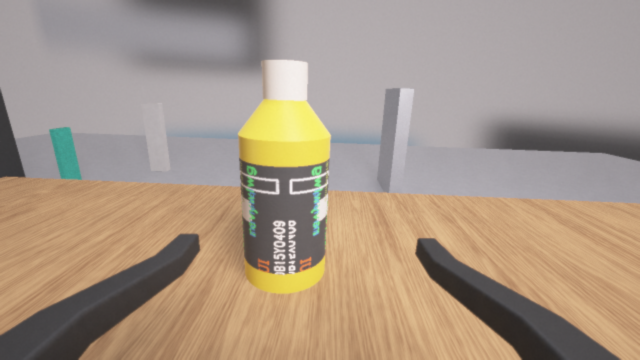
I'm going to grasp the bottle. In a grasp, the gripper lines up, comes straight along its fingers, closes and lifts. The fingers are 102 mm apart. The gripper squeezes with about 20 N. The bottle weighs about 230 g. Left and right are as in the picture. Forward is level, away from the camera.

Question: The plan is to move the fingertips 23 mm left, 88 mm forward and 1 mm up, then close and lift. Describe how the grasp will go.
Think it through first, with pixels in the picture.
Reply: Open fingertips: (216, 182) and (350, 185)
Their height above the table: 61 mm
Way in: clear.
The fingers overlap it by 49 mm from their tips.
Width at the pads: 59 mm
Once gripped, the pads press on it about 5° from head-on.
Weight: about 230 g
Center of mass: (285, 193)
The pads can hold that.
Answer: It's held firmly, and lifts cleanly.
